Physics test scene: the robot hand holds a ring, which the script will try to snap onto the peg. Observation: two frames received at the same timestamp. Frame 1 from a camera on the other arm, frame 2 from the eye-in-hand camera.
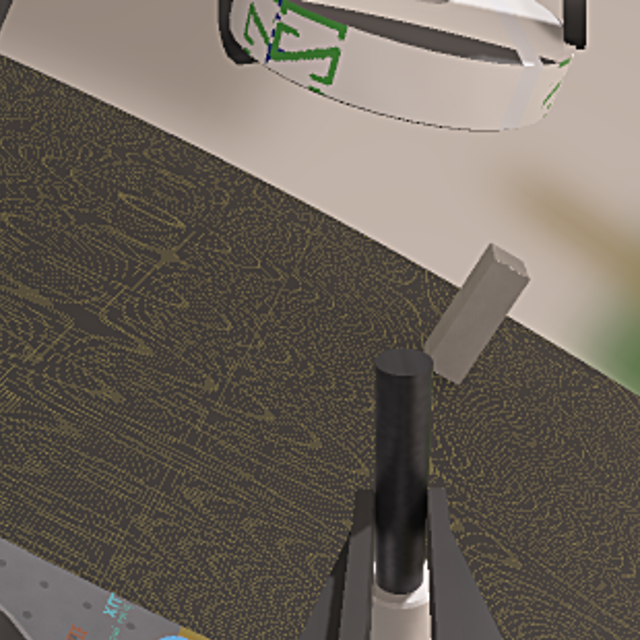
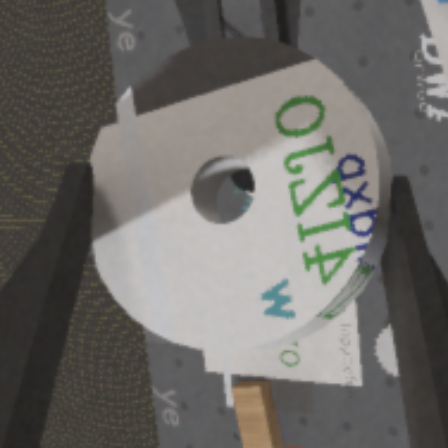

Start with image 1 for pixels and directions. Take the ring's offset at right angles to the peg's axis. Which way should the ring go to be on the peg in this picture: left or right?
right

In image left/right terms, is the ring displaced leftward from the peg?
Yes

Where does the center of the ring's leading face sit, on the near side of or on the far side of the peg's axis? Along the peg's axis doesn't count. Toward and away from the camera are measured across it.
far side

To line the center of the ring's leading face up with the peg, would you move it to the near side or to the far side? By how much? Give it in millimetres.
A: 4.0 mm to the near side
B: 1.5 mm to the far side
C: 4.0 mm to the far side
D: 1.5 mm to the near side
A

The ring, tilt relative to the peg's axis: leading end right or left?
left

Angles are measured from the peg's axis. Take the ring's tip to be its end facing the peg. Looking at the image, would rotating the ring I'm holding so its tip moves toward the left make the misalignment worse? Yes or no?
Yes

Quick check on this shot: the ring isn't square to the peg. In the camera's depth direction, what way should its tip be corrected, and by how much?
Toward the camera, 14°

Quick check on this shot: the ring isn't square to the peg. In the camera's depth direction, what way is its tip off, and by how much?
Away from the camera, 14°

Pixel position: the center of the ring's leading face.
(393, 50)

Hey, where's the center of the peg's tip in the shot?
(404, 361)

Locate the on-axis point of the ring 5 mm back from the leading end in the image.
(405, 13)

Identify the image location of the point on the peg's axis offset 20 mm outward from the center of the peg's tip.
(407, 219)

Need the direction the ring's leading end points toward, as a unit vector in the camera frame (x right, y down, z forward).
[-0.27, 0.60, 0.75]

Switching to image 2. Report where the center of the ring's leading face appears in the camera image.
(246, 200)

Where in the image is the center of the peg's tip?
(251, 169)

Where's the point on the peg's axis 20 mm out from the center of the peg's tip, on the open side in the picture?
(241, 170)

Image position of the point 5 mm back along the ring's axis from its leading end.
(232, 194)

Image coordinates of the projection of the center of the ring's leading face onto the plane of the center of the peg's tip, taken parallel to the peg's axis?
(266, 191)

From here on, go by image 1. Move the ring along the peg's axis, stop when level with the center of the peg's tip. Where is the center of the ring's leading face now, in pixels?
(389, 347)
